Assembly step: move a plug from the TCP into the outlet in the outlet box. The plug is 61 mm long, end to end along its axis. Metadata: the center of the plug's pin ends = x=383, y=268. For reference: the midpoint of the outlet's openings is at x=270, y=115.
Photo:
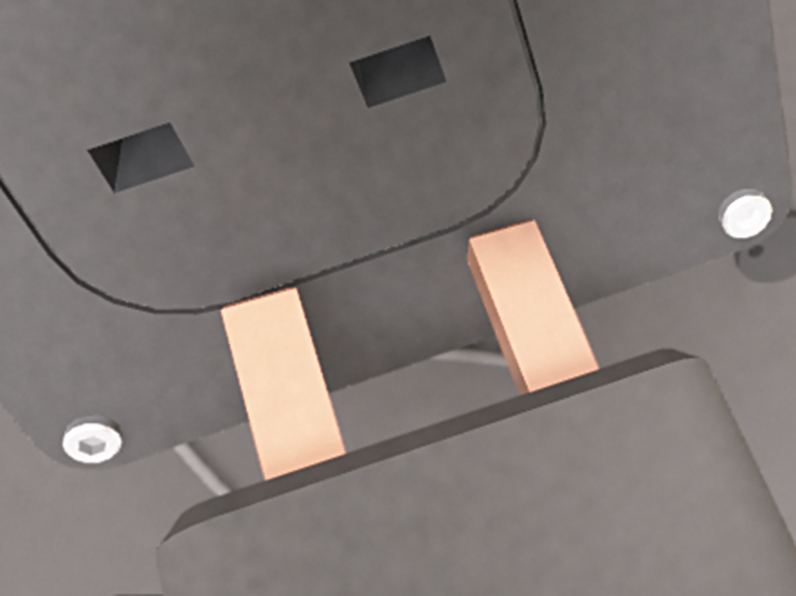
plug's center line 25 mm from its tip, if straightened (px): x=420, y=490
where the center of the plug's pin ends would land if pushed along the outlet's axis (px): x=379, y=248
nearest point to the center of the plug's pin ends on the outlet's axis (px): x=271, y=134
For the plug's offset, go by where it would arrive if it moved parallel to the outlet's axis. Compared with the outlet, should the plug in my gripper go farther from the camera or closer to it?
It should go closer to the camera.
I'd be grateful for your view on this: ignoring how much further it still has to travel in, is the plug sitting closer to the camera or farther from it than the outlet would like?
farther
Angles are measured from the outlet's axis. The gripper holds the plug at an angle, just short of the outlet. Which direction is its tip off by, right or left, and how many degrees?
Left, 10 degrees
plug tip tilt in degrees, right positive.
-10
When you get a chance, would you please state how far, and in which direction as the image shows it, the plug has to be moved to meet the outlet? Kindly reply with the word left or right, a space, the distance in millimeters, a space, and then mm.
left 8 mm
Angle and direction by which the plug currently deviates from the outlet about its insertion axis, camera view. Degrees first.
13° clockwise
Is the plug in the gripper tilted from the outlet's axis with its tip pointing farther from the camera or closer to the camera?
closer
